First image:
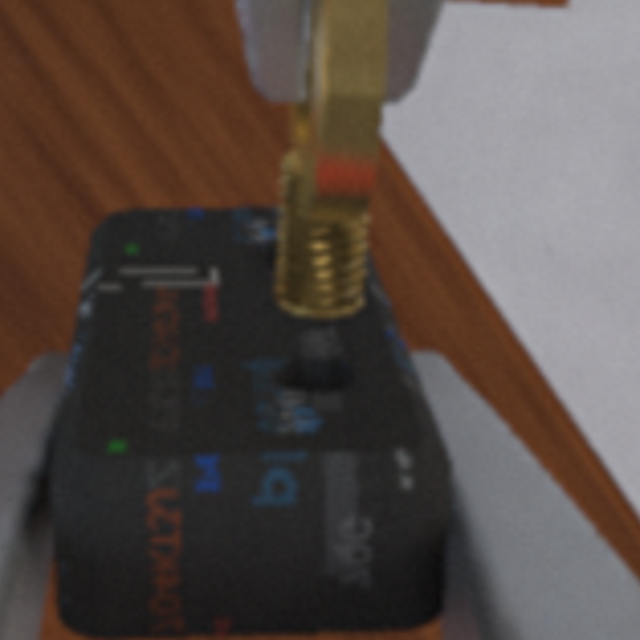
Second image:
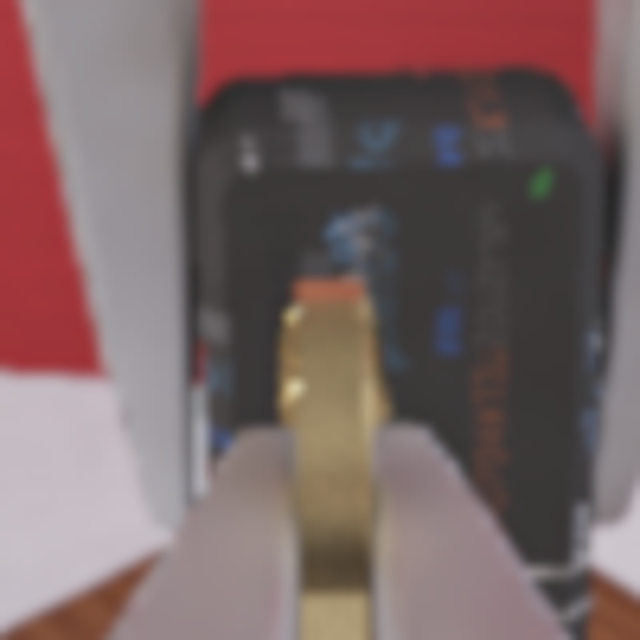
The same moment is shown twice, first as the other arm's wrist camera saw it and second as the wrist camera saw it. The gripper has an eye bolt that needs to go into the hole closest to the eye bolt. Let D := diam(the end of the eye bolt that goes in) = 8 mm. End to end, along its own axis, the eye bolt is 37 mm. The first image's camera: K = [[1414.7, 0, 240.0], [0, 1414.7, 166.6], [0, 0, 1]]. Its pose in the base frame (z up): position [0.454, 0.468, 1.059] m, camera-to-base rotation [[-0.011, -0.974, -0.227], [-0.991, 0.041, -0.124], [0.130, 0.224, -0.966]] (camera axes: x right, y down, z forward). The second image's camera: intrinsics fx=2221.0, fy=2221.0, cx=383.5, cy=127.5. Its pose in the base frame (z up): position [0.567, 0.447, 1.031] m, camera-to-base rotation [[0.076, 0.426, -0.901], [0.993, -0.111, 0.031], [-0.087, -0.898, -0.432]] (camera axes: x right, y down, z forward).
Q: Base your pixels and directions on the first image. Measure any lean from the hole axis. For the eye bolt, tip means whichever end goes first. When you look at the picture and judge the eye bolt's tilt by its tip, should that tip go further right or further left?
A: The tip should go further right.
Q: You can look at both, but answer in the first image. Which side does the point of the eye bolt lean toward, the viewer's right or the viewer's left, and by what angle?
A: The viewer's left, 2°
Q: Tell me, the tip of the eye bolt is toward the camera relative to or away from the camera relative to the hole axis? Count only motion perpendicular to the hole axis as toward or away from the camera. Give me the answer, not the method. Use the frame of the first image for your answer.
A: toward
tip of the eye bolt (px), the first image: [318, 301]
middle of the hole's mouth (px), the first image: [313, 375]
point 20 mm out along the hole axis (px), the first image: [315, 171]
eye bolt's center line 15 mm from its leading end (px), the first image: [328, 140]
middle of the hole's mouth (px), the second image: [326, 334]
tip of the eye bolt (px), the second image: [332, 337]
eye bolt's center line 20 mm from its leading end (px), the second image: [334, 463]
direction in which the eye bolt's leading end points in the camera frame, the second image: [-0.03, -0.37, 0.93]
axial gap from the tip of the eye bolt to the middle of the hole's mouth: 9 mm
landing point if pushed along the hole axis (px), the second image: [326, 285]
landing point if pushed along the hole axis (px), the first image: [317, 396]
